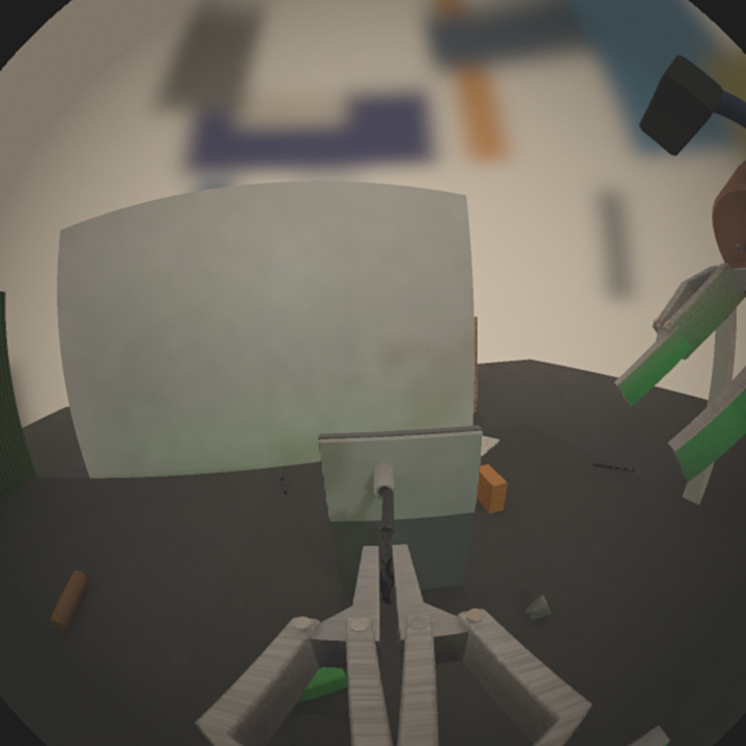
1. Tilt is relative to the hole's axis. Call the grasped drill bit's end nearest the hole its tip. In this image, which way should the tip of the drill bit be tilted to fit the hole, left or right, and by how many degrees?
Left, 3 degrees

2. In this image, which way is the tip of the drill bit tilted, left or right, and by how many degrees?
Right, 3 degrees

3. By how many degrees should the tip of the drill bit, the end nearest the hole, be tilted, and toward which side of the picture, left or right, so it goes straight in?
3° to the left

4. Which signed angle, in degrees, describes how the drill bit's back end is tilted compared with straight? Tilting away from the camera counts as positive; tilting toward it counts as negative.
+2°

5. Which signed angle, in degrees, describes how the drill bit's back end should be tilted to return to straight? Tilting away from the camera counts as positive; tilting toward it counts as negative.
-2°

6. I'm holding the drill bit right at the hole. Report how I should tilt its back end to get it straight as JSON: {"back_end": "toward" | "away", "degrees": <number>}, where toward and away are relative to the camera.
{"back_end": "toward", "degrees": 2}

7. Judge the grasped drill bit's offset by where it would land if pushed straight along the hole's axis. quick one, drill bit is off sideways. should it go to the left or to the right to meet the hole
to the left
